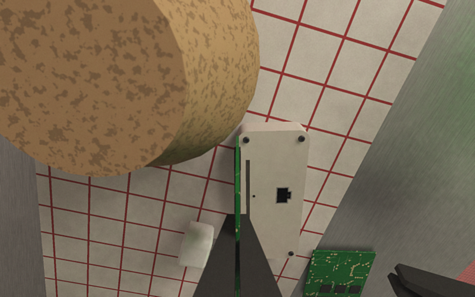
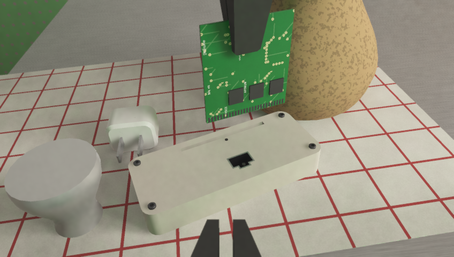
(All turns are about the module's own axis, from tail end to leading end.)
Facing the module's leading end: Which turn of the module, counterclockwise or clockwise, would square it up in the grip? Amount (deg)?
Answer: 0.0°
